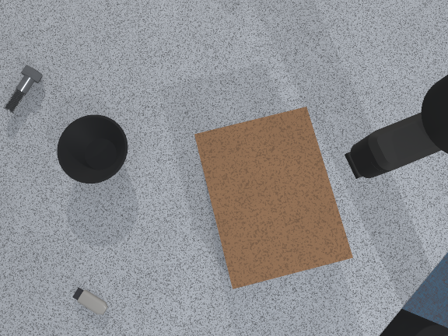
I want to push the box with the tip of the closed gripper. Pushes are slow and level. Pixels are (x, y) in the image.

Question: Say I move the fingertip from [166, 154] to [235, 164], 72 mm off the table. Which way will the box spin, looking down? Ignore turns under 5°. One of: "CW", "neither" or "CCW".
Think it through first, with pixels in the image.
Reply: In the image, it goes mostly right.
The center of mass is at [267, 197]. Projected to the push's height, it's at [270, 194].
The push's line passes above the center of mass.
Pushing right, above the center of mass, turns it clockwise.
Answer: CW
